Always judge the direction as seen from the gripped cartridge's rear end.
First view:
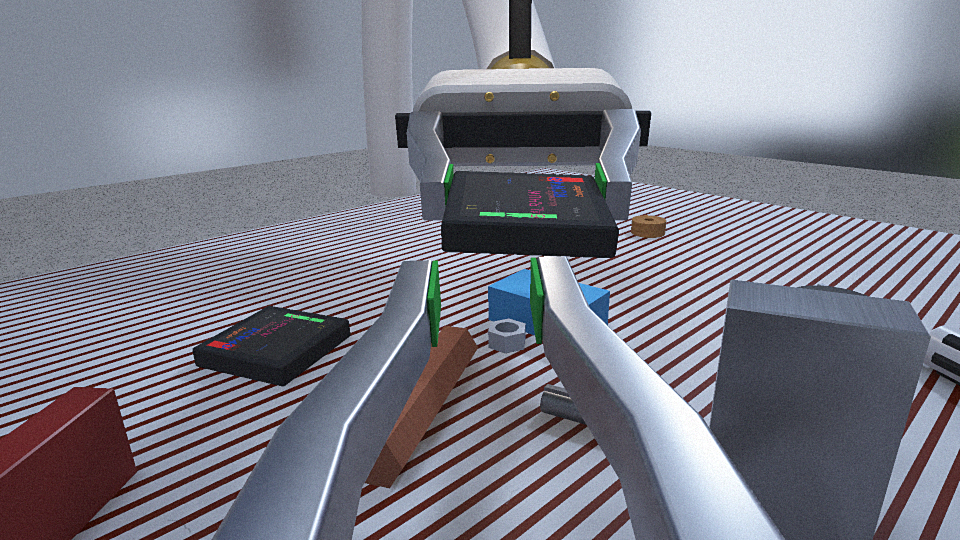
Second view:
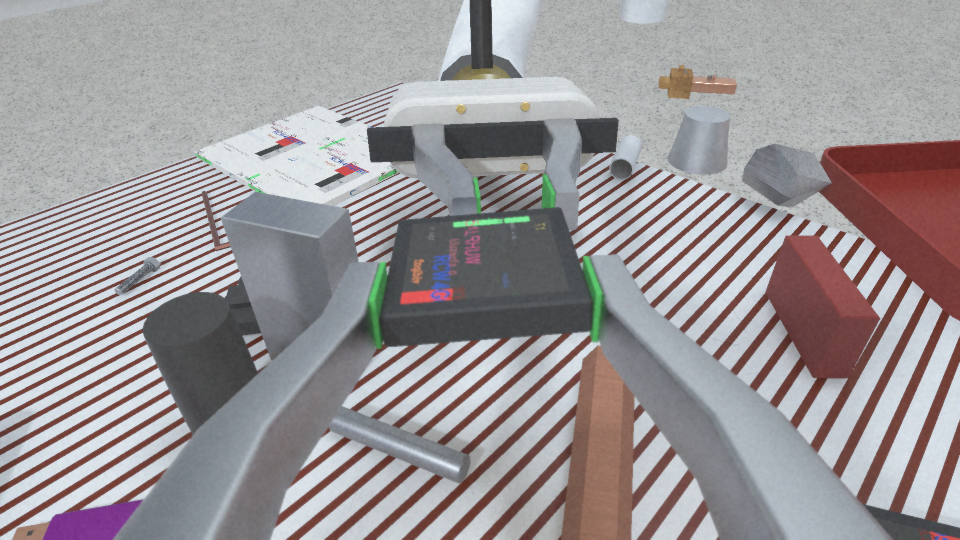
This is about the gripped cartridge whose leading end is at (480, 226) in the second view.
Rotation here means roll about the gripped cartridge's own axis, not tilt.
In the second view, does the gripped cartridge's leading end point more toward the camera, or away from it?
Away

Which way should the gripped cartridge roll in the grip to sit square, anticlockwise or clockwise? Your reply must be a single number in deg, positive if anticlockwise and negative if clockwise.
-3

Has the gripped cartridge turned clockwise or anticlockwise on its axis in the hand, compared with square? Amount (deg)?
Anticlockwise, 3°
